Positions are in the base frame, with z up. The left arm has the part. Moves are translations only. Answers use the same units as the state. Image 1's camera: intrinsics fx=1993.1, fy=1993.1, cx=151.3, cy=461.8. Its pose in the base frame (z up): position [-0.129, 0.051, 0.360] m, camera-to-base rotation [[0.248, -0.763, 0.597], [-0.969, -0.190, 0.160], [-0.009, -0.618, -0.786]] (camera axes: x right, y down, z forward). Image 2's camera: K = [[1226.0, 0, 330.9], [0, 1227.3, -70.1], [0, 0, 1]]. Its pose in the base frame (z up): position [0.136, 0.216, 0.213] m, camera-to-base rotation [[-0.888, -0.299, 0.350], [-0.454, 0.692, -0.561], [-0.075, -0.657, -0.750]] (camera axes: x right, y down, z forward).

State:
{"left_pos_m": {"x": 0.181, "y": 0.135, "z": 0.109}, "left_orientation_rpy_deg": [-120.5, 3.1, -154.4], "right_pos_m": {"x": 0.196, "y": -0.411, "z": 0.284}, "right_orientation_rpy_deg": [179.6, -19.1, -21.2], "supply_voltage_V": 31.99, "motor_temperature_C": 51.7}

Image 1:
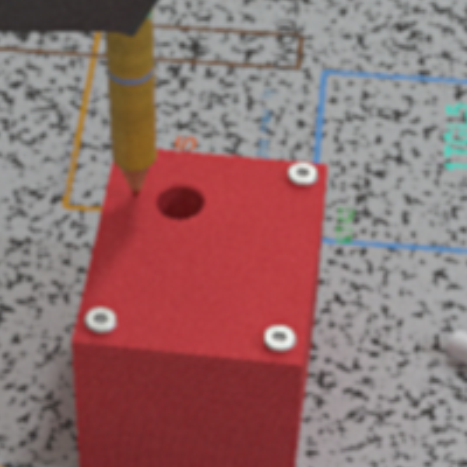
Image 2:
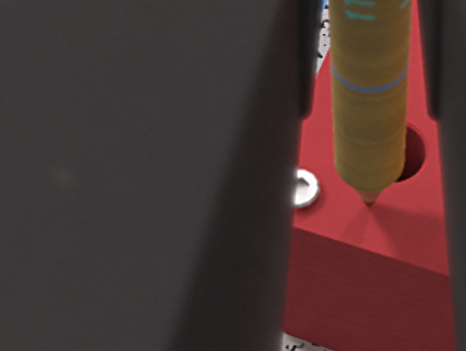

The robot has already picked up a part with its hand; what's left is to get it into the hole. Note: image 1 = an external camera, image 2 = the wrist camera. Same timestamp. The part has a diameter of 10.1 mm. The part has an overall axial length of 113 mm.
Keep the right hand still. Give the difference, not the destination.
{"x": 0.000, "y": 0.000, "z": 0.000}
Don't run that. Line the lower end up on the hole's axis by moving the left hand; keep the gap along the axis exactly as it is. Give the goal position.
{"x": 0.182, "y": 0.125, "z": 0.109}
